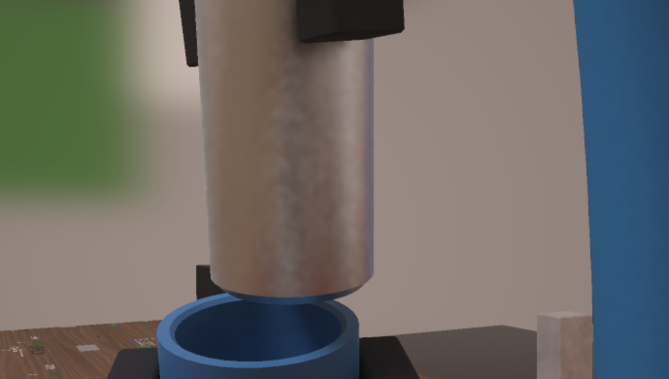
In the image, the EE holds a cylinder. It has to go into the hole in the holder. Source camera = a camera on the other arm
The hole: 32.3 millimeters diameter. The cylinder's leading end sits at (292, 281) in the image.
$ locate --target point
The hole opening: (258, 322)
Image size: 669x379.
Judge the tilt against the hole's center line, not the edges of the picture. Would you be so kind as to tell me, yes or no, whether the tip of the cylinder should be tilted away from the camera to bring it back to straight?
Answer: Yes
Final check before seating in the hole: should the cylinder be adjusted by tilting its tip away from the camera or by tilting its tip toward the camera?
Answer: It should be adjusted by tilting its tip 2° away from the camera.
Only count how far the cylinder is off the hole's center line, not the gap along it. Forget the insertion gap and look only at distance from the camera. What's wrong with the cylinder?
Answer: Too far from the camera.
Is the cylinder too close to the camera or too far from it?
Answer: Too far
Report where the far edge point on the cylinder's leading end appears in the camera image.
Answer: (289, 262)
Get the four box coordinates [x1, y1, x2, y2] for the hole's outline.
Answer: [174, 294, 341, 359]
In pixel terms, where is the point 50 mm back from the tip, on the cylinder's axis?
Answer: (284, 8)
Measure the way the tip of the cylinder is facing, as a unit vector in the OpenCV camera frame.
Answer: [0.03, 0.98, 0.22]
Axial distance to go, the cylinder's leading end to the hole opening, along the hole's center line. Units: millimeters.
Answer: 8 mm
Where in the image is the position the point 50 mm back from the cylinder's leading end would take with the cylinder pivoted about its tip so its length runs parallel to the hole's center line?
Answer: (284, 7)
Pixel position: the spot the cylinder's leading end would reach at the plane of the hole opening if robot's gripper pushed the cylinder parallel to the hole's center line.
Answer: (293, 319)
